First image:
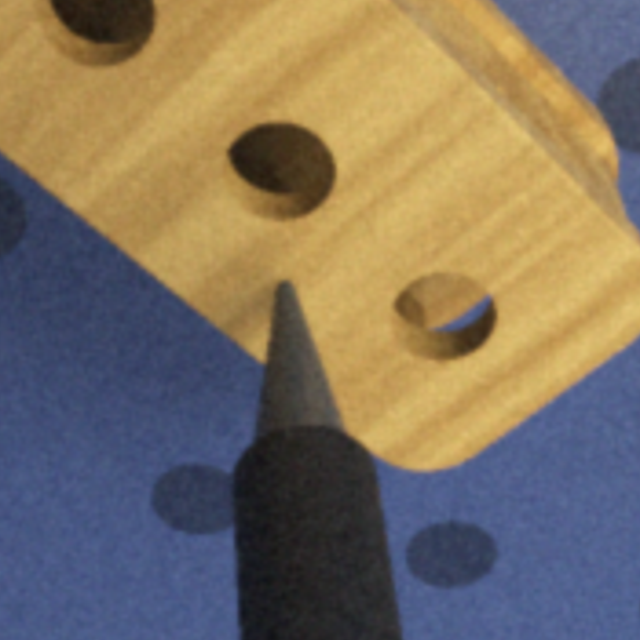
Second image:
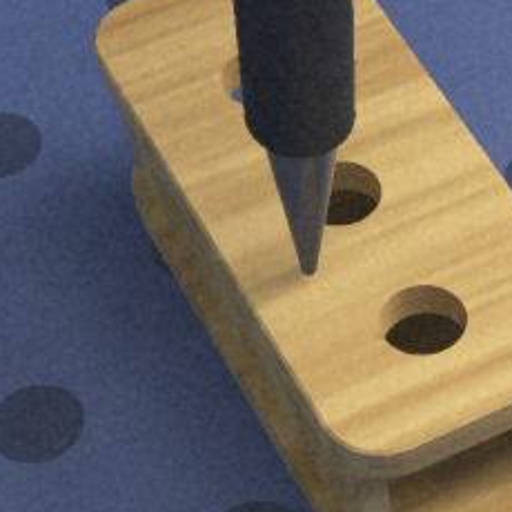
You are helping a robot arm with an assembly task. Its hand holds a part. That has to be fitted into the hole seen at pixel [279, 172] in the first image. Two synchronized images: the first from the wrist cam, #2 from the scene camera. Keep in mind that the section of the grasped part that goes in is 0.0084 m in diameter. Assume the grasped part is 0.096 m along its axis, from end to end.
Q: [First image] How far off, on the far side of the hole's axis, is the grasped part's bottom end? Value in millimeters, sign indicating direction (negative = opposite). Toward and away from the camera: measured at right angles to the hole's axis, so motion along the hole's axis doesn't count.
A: 11
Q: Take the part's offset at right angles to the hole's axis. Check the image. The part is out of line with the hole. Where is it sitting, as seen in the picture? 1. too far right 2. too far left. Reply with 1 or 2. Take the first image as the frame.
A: 1
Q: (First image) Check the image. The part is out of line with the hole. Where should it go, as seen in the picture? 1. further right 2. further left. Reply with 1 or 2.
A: 2
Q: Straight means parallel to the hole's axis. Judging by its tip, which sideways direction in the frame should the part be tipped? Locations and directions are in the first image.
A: Right
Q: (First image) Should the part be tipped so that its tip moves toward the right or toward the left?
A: Its tip should move toward the right.
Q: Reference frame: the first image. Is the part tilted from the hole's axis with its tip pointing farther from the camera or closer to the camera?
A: closer
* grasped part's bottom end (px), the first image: x=285, y=287
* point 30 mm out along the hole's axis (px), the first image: x=262, y=379
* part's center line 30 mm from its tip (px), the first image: x=308, y=520
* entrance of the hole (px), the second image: x=339, y=193
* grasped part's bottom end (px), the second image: x=309, y=269
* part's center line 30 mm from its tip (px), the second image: x=298, y=84
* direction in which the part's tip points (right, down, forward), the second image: [-0.08, 0.45, 0.89]
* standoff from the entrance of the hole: 0 mm
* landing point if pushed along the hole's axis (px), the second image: x=309, y=270
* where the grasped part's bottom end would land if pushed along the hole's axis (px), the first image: x=285, y=286
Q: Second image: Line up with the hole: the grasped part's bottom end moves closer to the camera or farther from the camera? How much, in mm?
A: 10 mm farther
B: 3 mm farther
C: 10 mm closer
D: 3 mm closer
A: A
